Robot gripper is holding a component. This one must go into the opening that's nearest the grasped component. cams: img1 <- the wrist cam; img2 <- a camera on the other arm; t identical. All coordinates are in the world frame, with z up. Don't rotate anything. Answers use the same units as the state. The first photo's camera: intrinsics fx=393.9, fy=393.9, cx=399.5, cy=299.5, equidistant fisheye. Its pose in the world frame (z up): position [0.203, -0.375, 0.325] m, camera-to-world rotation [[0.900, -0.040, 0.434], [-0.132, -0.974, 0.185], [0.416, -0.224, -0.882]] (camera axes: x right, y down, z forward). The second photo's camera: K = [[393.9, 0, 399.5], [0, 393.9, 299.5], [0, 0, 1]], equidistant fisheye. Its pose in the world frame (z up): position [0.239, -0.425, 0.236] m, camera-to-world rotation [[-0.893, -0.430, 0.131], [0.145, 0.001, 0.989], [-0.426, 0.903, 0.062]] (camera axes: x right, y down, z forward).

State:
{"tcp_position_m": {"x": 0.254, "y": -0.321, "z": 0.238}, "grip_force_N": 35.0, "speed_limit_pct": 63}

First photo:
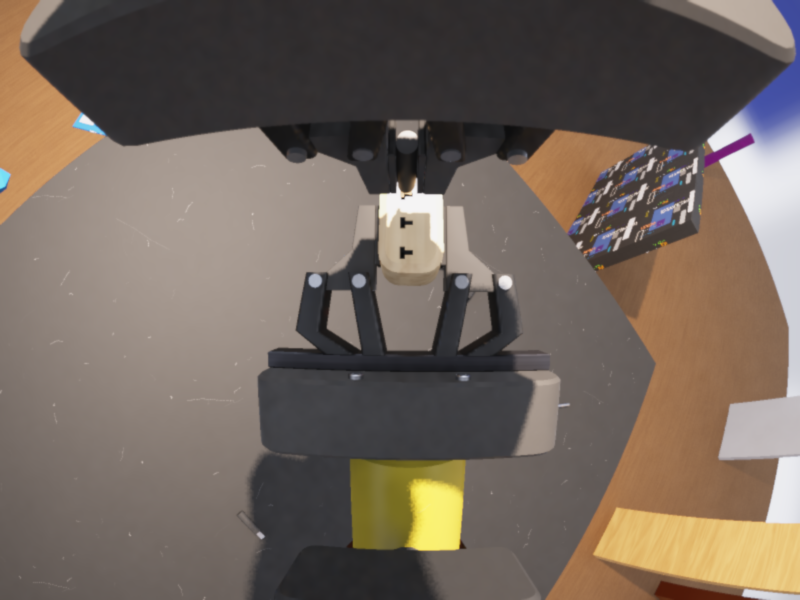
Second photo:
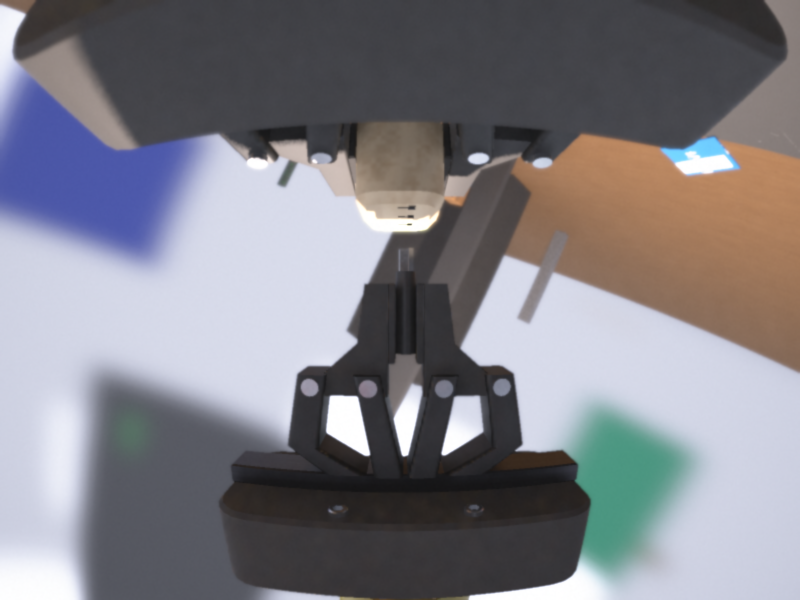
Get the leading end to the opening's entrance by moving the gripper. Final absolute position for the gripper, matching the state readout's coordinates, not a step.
{"x": 0.258, "y": -0.318, "z": 0.232}
